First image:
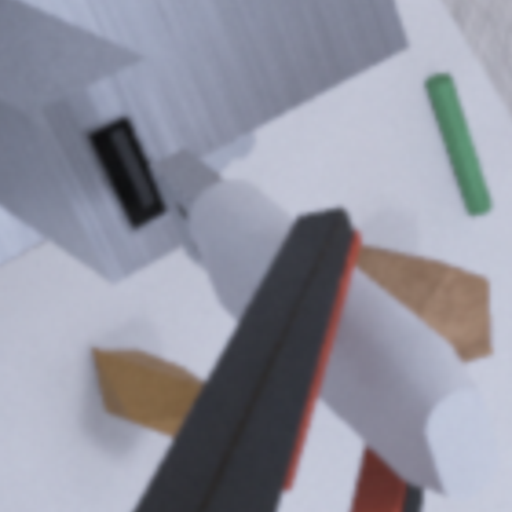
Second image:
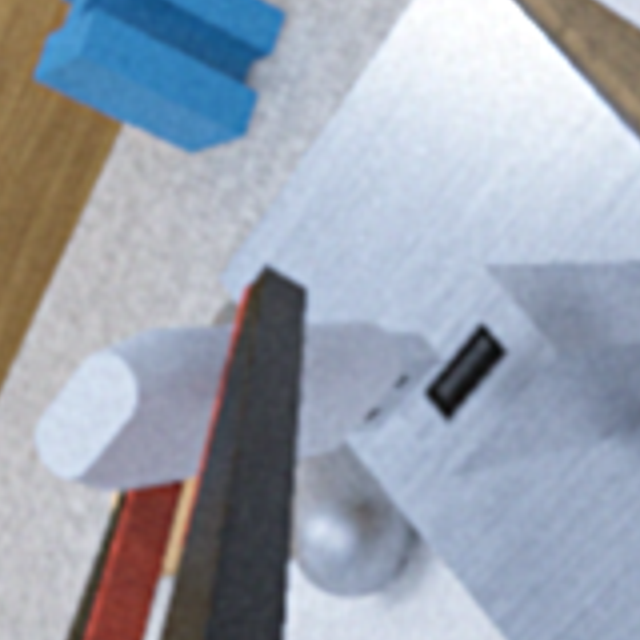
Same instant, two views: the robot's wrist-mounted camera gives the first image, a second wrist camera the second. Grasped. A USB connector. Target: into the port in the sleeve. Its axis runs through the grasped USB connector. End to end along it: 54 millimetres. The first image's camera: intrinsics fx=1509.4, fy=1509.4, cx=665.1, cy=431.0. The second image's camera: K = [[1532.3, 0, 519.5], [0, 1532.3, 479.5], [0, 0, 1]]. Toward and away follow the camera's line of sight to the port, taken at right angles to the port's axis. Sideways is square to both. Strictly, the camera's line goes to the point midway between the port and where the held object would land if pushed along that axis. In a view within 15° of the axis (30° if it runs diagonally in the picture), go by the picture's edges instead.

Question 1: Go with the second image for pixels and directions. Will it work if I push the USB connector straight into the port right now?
Not yet. Tilt the USB connector's back end 7 deg away from the viewer, pivoting on its leading end. Then push it straight in.
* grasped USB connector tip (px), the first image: x=186, y=201
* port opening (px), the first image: x=129, y=173
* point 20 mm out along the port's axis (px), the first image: x=214, y=221
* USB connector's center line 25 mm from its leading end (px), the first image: x=299, y=301
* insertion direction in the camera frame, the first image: [-0.67, -0.36, 0.65]
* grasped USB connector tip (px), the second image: x=398, y=381
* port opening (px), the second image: x=464, y=372
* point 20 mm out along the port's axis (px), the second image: x=365, y=386
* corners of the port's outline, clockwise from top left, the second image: x=482, y=320, x=509, y=352, x=447, y=424, x=422, y=392
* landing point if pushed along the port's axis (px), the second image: x=462, y=372
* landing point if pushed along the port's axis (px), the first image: x=131, y=170
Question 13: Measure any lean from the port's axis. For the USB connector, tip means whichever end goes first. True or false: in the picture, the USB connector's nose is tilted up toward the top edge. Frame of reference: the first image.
True
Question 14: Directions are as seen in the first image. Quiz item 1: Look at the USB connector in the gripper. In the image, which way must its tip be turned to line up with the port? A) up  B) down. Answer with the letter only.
B
